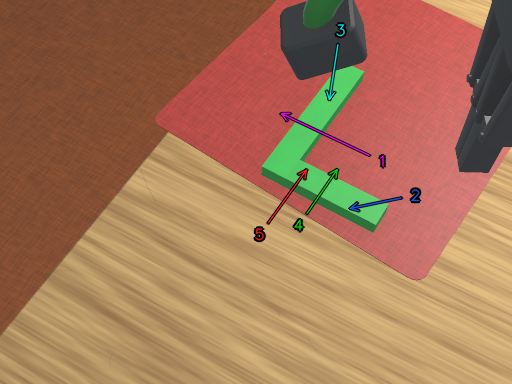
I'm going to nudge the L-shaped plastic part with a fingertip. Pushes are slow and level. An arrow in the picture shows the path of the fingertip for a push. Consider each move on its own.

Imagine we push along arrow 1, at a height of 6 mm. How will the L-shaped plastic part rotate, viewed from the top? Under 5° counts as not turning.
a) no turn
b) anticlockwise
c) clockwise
b

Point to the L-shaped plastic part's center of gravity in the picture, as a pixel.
(322, 147)

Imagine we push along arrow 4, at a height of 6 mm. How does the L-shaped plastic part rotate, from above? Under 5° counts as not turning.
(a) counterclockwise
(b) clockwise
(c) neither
a
